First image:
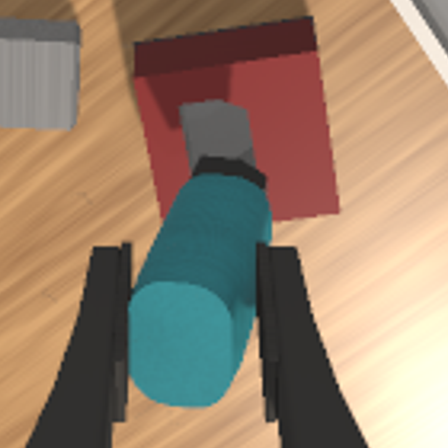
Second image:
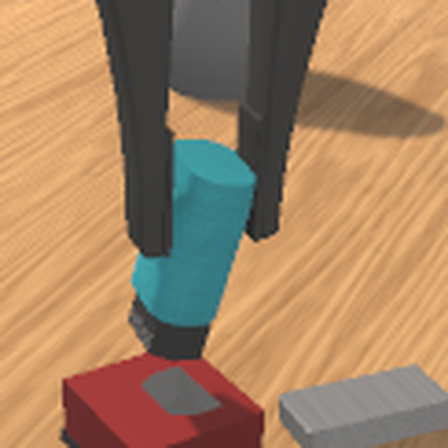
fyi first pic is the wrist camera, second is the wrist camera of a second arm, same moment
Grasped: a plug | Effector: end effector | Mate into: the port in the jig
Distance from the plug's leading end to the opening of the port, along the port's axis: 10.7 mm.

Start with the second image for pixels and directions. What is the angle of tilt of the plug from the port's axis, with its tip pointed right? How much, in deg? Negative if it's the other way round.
-13

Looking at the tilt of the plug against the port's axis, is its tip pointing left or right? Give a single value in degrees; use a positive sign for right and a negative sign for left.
-13

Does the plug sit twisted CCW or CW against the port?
It sits twisted 9° CW.

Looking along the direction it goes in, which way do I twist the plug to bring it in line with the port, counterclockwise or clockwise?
Twist it 9° counterclockwise.

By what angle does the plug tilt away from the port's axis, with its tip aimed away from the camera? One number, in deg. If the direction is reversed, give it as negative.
0

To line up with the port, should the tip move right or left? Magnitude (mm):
3.5 mm right

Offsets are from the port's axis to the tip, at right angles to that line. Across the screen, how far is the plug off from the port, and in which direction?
3.5 mm to the left

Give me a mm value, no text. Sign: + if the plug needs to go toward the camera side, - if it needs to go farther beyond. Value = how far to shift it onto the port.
3.1

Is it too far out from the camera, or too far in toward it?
Too far out from the camera, 3.1 mm.
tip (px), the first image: (233, 206)
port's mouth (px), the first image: (219, 145)
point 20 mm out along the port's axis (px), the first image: (222, 215)
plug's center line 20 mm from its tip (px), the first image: (208, 271)
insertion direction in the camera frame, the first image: [0.00, -0.37, 0.93]
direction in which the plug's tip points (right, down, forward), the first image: [0.20, -0.28, 0.94]
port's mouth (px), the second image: (177, 392)
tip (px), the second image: (161, 337)
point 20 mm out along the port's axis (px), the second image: (180, 305)
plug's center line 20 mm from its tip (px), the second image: (187, 249)
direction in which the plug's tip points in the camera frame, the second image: [-0.28, 0.88, 0.38]
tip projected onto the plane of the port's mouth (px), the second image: (160, 383)
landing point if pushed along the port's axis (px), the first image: (231, 169)

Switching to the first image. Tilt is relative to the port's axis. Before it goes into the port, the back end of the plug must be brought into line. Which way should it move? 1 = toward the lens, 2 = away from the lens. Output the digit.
2

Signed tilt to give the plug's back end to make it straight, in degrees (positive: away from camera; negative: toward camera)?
+6°
